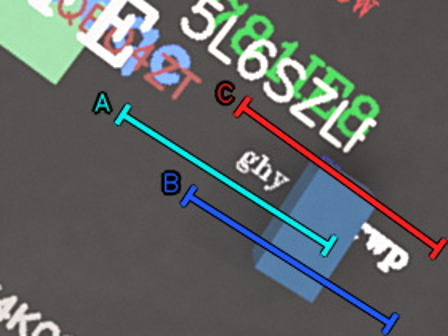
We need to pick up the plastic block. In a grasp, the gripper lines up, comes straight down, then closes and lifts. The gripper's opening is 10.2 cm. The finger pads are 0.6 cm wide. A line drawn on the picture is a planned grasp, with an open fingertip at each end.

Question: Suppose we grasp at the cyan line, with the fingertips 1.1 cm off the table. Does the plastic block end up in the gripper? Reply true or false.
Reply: false
